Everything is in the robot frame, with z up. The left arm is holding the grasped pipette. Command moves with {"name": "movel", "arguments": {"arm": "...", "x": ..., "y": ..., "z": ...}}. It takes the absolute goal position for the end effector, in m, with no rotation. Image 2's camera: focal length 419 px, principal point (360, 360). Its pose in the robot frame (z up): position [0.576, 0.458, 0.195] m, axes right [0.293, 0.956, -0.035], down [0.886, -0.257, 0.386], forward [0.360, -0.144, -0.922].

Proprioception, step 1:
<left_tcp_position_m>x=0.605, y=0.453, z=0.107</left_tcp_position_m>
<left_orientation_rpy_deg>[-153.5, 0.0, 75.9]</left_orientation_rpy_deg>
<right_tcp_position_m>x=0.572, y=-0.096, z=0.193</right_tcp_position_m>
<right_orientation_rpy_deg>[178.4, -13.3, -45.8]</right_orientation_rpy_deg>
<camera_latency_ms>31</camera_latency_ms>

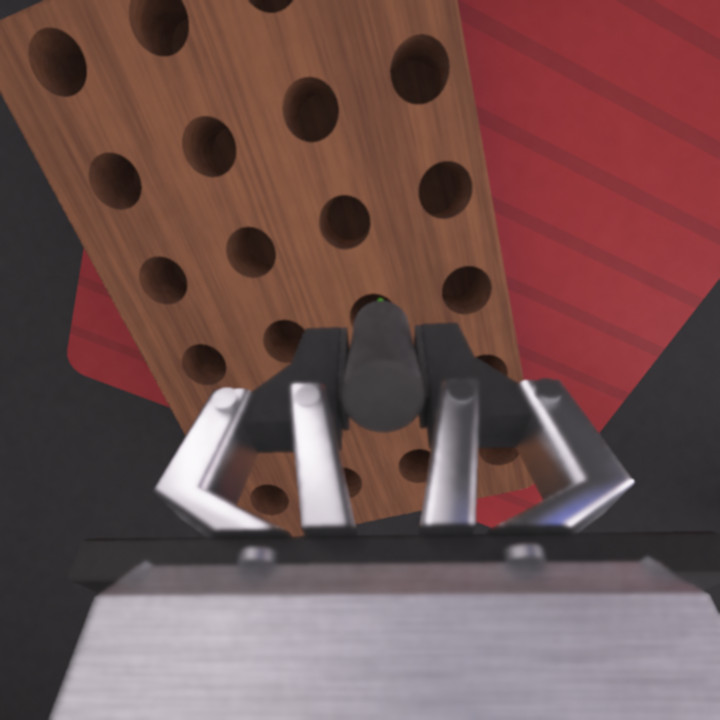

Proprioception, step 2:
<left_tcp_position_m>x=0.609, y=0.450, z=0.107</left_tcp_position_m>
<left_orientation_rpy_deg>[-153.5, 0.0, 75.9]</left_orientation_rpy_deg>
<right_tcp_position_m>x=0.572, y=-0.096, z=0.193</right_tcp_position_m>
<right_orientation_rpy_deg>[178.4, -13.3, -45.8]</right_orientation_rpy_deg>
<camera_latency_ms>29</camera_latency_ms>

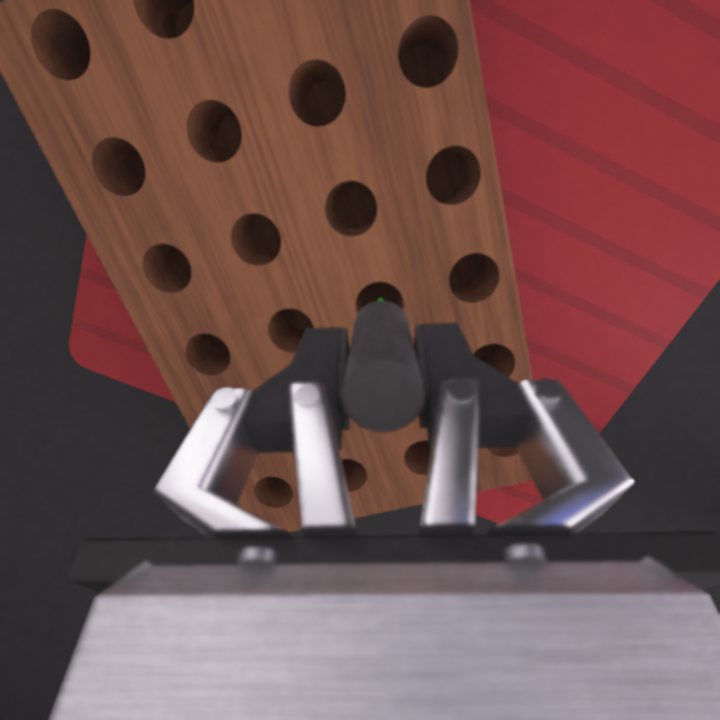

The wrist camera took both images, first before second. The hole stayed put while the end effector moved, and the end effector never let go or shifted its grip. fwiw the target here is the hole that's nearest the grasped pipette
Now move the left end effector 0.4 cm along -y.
{"name": "movel", "arguments": {"arm": "left", "x": 0.609, "y": 0.446, "z": 0.107}}

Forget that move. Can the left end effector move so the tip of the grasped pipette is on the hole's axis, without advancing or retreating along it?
{"name": "movel", "arguments": {"arm": "left", "x": 0.612, "y": 0.449, "z": 0.107}}

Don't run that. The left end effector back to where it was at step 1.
{"name": "movel", "arguments": {"arm": "left", "x": 0.605, "y": 0.453, "z": 0.107}}

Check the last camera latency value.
29 ms
